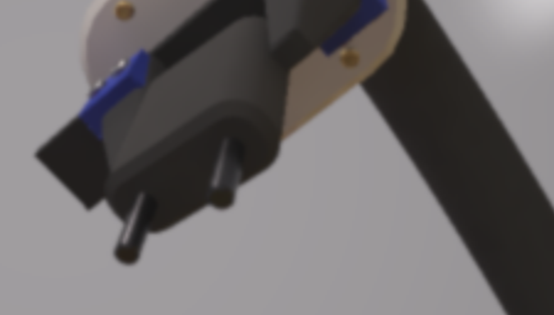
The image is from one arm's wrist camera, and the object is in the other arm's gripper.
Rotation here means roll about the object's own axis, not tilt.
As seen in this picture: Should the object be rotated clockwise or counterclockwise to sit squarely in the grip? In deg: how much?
counterclockwise, 4°
